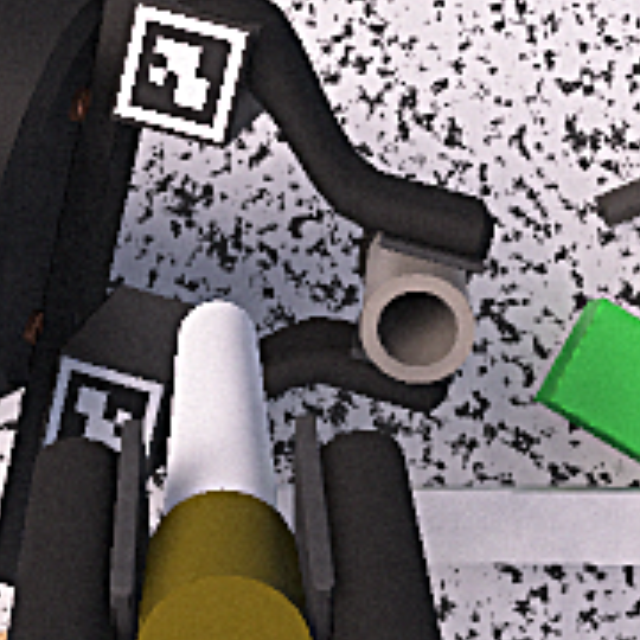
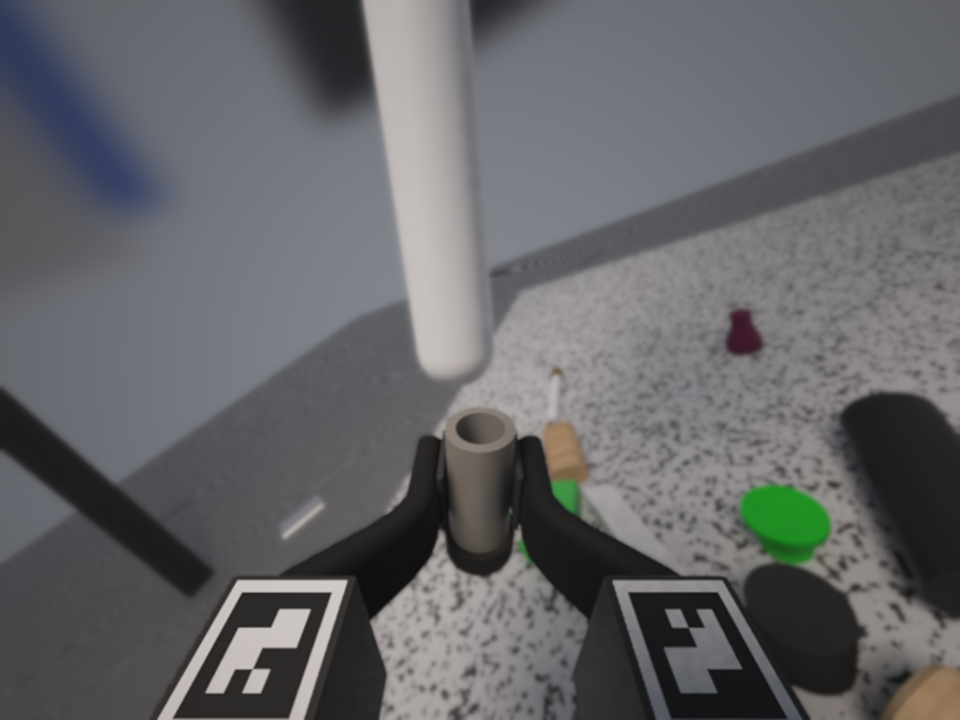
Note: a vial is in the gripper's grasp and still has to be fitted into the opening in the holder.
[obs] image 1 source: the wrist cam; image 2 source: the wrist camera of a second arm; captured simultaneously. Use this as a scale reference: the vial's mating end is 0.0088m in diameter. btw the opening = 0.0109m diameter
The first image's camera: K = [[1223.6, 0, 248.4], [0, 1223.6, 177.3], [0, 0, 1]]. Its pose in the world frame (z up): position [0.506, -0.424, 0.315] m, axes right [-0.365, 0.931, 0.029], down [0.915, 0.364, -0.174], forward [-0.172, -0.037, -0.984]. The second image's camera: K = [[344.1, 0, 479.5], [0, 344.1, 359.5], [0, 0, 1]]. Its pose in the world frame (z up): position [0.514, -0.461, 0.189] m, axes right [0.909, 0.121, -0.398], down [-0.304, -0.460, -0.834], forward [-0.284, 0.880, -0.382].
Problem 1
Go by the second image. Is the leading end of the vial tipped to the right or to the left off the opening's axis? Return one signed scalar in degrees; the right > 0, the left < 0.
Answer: 5

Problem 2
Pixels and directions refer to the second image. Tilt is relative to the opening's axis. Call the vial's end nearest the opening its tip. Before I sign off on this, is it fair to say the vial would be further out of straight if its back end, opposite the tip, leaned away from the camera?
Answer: Yes

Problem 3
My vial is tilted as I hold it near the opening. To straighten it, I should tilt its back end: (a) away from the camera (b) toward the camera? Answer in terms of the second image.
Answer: b

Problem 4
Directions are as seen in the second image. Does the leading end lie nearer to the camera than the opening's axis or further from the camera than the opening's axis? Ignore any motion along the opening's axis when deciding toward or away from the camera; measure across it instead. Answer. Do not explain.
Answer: nearer

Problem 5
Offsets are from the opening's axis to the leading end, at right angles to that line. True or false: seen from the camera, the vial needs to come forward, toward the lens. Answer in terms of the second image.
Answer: False
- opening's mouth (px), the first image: (417, 329)
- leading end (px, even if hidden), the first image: (217, 329)
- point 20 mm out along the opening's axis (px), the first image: (419, 384)
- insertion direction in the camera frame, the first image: [0.12, -0.21, 0.97]
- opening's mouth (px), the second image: (480, 427)
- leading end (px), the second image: (460, 383)
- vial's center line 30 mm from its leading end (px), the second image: (425, 76)
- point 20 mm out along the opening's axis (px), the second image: (480, 344)
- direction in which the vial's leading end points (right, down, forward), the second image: [0.09, 0.94, 0.34]
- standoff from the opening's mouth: 26 mm
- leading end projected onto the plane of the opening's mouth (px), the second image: (464, 529)
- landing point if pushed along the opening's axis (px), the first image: (245, 265)

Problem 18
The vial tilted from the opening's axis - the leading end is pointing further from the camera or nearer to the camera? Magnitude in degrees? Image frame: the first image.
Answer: further, 5°

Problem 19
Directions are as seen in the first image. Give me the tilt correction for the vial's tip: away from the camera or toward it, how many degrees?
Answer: Toward the camera, 5°
